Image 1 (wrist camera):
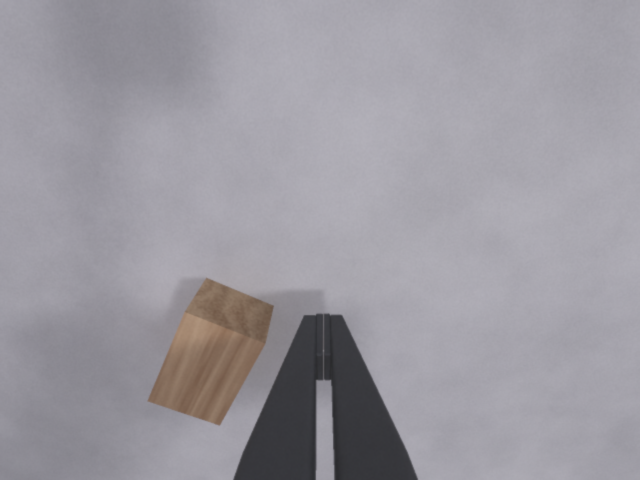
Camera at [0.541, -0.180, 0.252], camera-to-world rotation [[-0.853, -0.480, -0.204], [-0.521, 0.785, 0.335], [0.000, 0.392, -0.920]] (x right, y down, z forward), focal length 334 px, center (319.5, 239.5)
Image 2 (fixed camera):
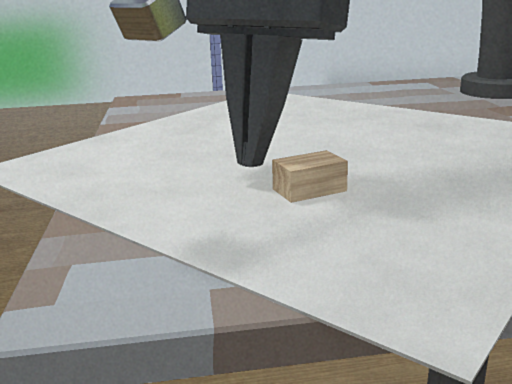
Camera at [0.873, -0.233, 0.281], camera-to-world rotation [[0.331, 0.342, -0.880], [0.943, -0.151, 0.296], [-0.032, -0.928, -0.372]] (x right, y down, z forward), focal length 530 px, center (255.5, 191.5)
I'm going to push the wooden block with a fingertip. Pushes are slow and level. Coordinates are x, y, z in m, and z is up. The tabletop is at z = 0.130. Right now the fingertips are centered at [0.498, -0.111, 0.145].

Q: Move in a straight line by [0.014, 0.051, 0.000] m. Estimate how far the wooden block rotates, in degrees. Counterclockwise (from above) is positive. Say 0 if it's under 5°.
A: -11

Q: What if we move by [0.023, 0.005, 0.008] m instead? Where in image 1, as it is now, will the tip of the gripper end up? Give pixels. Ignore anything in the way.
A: [262, 321]

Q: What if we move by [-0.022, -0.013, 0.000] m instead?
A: [387, 326]
